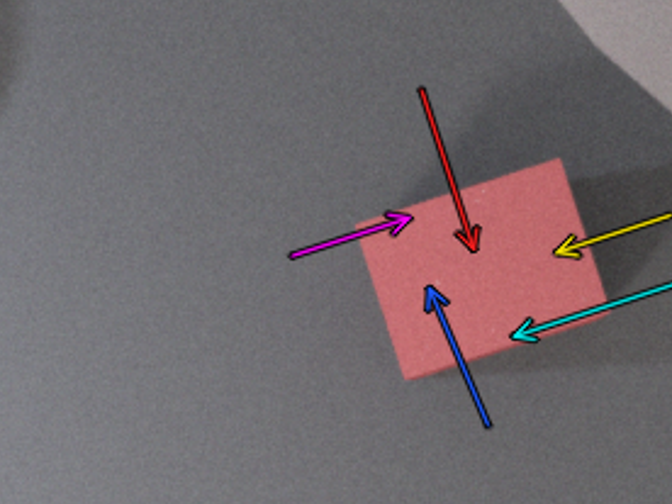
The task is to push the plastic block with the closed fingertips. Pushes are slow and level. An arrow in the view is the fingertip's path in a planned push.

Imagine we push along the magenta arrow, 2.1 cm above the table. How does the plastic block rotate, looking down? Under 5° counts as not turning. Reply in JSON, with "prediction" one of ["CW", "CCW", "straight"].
{"prediction": "CW"}
